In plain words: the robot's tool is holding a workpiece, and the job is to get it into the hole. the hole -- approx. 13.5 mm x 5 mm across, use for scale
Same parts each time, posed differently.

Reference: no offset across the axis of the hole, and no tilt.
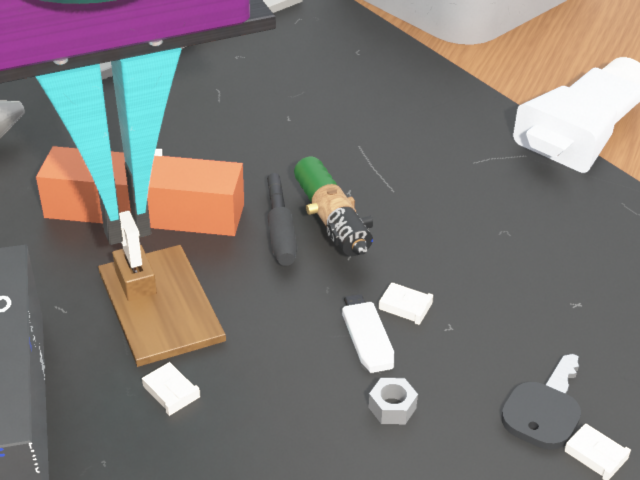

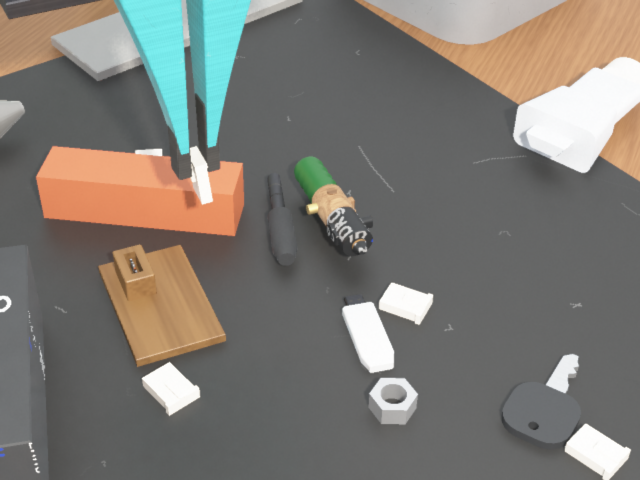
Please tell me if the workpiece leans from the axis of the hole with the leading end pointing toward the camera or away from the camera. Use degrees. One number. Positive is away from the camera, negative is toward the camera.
-3

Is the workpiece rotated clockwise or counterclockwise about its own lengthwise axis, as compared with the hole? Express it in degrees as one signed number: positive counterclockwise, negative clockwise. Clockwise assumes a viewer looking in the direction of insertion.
-2

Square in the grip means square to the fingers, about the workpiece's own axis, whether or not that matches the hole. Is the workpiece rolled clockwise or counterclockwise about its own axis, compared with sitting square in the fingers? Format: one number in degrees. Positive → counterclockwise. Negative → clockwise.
-5
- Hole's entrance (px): (133, 262)
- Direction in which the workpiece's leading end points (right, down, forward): [0.09, 0.78, 0.62]
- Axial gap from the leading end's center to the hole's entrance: 29.1 mm

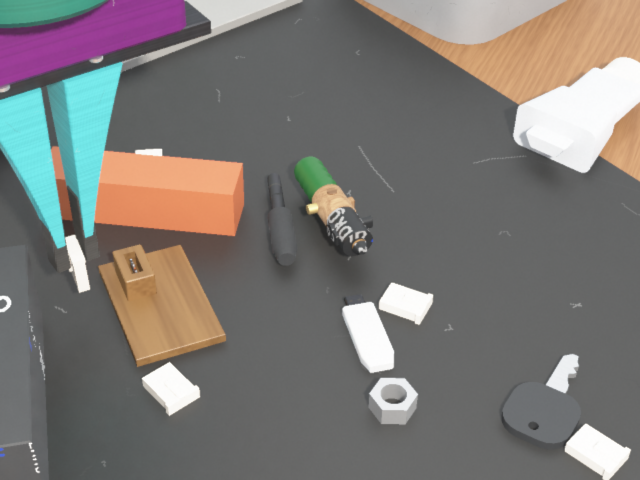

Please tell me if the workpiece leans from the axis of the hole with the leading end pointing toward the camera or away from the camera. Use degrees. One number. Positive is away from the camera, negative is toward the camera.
6

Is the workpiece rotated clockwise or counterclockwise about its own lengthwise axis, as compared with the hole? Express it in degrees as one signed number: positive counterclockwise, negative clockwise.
1

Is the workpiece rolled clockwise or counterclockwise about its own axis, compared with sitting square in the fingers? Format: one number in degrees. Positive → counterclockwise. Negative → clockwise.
-10
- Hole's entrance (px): (133, 262)
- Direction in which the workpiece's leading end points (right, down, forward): [-0.03, 0.69, 0.72]
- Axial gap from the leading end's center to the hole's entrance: 3.5 mm

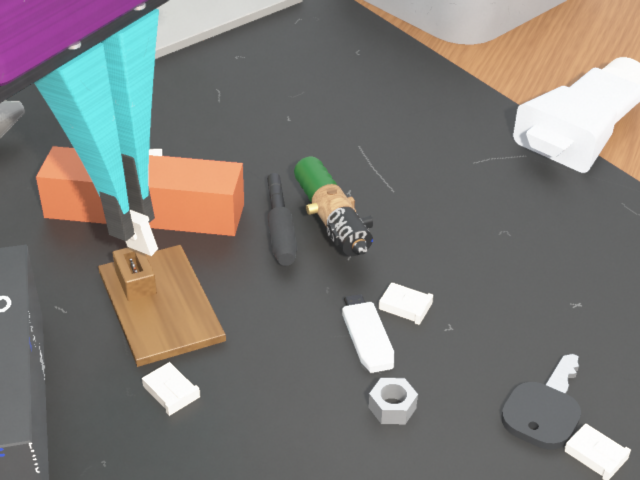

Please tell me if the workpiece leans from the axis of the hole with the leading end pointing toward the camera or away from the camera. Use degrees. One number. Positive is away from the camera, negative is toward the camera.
2

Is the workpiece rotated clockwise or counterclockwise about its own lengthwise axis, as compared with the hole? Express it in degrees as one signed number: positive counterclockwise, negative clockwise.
34

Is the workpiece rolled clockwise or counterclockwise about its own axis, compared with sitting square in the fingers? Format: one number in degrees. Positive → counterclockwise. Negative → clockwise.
0
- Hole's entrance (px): (133, 262)
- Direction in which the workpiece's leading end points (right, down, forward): [0.15, 0.70, 0.70]
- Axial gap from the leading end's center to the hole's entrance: 8.7 mm

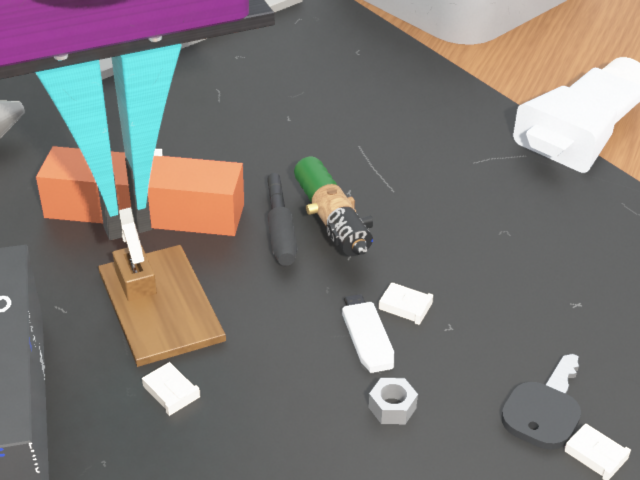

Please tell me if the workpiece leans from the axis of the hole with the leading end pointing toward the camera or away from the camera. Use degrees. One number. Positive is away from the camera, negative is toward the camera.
-13

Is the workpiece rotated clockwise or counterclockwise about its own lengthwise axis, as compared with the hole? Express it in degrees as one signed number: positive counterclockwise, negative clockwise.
-9

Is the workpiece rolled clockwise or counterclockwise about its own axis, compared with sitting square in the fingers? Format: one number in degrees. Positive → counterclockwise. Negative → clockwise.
-9
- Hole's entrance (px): (133, 262)
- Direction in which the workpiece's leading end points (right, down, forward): [0.16, 0.86, 0.49]
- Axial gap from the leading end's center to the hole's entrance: 3.2 mm
